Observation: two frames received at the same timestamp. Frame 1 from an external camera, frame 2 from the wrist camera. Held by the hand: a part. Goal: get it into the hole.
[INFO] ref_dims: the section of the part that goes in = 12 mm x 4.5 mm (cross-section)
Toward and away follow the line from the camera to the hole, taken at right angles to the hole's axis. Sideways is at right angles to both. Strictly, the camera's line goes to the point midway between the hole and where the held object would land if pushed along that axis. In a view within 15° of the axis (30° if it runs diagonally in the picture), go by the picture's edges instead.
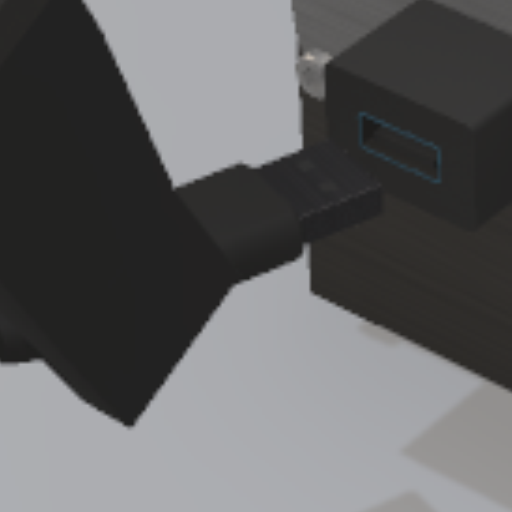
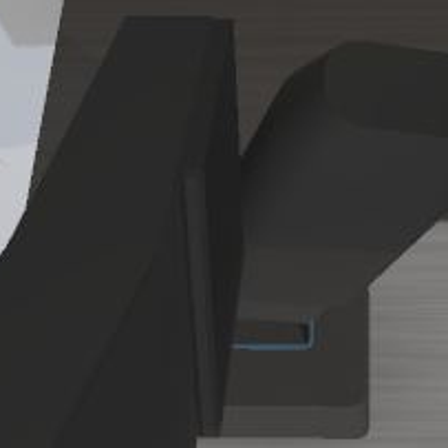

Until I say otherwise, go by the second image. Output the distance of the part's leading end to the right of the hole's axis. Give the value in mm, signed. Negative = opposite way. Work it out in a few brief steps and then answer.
Tip at (253, 295), hole at (251, 319)
Gap along the axis ≈ 6.8 mm
Pushed straight in, it lands at (260, 313)
Its miss has a component of 10.7 px to the right
Scale that way ≈ 9.93 px/mm
Offset = 10.7 / 9.93 = 1.1 mm
So: 1.1
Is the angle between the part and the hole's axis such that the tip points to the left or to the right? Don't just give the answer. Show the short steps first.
Tip at (253, 295)
50 mm back along its center line: (412, 95)
If it were straight, that would be at (169, 79)
The difference has a component of 216.2 px to the right
At about 15.56 px/mm, that's 216.2 / 15.56 = 13.9 mm
Its tail end leans asin(13.9 / 50) = 16° that way, so its tip points to the left
So: Left
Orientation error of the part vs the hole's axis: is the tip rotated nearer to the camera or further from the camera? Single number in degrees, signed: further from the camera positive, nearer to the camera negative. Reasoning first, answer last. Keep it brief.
Tip at (253, 295)
50 mm back along its center line: (412, 95)
If it were straight, that would be at (169, 79)
The difference has a component of 98.3 px nearer to the camera
At about 14.39 px/mm, that's 98.3 / 14.39 = 6.8 mm
Its tail end leans asin(6.8 / 50) = 8° that way, so its tip points further from the camera
So: 8
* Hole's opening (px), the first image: (399, 147)
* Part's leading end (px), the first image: (358, 175)
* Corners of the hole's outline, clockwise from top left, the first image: (360, 113), (437, 149), (438, 181), (361, 145)
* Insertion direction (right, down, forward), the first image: [0.59, -0.45, 0.67]
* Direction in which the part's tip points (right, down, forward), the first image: [0.81, -0.32, 0.49]
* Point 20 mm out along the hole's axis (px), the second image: (227, 262)
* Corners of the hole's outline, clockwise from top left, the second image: (194, 295), (311, 295), (309, 344), (189, 344)
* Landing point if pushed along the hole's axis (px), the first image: (394, 149)
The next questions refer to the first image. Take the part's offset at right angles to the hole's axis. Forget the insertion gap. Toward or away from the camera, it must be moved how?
Toward the camera
